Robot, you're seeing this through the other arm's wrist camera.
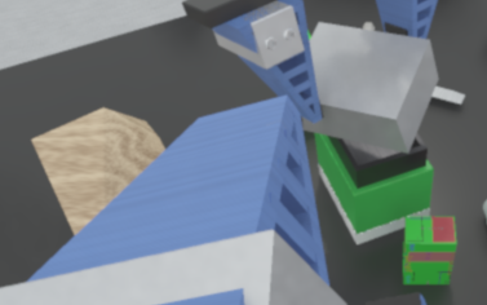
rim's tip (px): (371, 125)
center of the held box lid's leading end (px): (370, 104)
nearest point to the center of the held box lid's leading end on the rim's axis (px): (370, 99)
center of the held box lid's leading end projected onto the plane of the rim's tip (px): (371, 131)

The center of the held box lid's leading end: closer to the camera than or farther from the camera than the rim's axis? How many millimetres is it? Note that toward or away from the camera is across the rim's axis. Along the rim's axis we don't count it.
closer, 4 mm

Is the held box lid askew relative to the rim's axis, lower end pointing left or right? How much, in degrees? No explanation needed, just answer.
right, 14 deg

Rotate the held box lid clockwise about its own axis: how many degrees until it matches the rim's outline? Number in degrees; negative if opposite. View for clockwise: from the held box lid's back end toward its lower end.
43

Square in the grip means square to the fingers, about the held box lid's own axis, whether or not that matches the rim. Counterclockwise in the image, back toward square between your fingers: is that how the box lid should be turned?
No

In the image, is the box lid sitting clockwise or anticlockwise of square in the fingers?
anticlockwise

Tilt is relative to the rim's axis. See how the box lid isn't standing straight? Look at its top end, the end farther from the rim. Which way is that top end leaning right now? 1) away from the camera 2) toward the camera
2
